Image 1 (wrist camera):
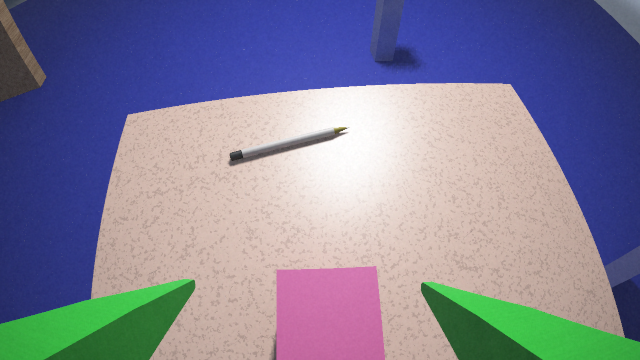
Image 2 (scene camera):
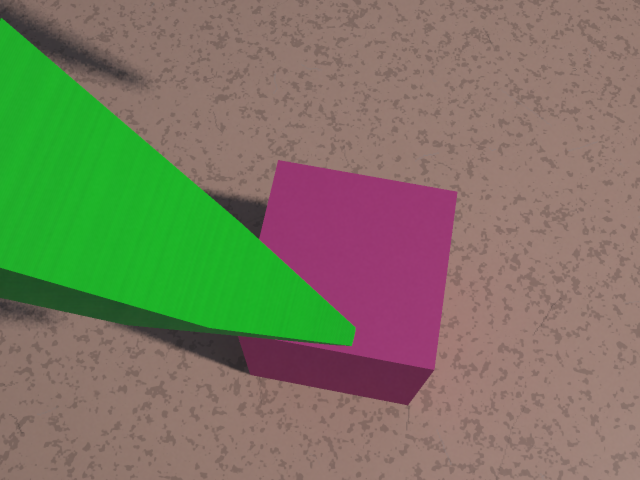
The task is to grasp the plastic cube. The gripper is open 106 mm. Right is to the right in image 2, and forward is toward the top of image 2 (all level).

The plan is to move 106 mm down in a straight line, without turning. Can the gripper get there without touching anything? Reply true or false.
true
